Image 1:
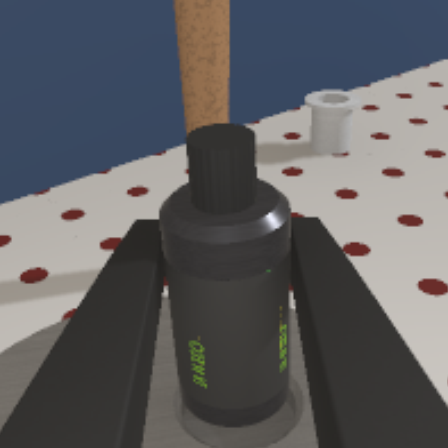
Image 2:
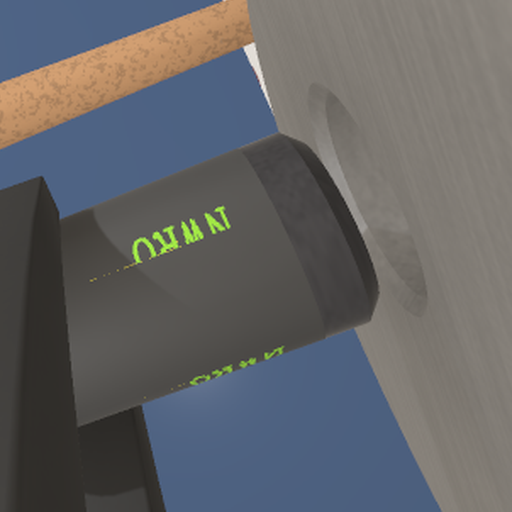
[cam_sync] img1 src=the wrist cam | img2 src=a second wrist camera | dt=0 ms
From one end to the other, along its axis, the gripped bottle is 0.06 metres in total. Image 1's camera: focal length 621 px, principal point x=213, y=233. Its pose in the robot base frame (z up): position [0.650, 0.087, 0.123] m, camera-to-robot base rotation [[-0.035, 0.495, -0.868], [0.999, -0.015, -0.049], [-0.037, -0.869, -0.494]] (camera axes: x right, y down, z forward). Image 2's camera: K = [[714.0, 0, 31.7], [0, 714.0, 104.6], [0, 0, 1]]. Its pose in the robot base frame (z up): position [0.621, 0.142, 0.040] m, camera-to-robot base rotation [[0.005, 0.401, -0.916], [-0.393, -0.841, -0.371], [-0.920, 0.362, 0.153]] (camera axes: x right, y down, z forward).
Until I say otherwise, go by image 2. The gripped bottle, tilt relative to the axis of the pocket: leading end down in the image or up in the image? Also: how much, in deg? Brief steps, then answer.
Leading end at x=335, y=218
30 mm back along its center line: x=103, y=306
If it were straight, that would be at x=100, y=298
The difference has a component of 8.0 px down in the image
At about 8.29 px/mm, that's 8.0 / 8.29 = 1.0 mm
Its tail end leans asin(1.0 / 30) = 2° that way, so its leading end points up in the image
Answer: Up, 2 degrees
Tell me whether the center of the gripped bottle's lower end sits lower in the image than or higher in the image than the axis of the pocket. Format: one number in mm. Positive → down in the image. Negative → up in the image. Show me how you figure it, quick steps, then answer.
Leading end at x=335, y=218, pocket at x=361, y=195
Gap along the axis ≈ 3.9 mm
Pushed straight in, it lands at x=368, y=207
Its miss has a component of 13.1 px down in the image
Scale that way ≈ 8.73 px/mm
Offset = 13.1 / 8.73 = 1.5 mm
Answer: 1.5
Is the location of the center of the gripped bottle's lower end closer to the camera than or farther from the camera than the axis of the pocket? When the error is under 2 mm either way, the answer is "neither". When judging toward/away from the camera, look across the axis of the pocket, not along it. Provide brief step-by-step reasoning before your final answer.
Image 2: leading end at x=335, y=218, pocket at x=361, y=195
Image 1: leading end at x=234, y=391, pocket at x=238, y=399
Let g be the gap along the axis, d the offset away from image 2's camera, and s the offset downward in image 2
s ≈ 1.5 mm
In image 2 it looks 3.7 mm out along the axis: 0.98 g + 0.2 d = 3.7
In image 1 it looks -0.7 mm across the axis (right is positive): -0.6 d - 0.8 s = -0.7
Solving: g = 3.9 mm, d = -0.8 mm
Answer: neither
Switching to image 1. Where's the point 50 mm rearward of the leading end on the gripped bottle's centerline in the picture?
x=223, y=187
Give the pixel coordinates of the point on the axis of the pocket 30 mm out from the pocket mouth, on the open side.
x=235, y=288
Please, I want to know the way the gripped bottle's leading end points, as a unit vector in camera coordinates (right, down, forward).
[0.06, 0.86, 0.51]
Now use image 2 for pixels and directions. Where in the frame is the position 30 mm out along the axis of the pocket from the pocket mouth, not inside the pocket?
x=126, y=276
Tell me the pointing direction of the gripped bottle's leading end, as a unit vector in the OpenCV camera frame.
[0.91, -0.39, -0.14]
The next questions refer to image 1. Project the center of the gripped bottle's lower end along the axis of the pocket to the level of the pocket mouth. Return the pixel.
x=235, y=404
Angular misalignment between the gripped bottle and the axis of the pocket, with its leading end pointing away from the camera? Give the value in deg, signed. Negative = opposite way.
1
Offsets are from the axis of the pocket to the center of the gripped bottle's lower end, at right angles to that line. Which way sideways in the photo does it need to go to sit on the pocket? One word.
right
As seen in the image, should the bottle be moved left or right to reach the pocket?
Right
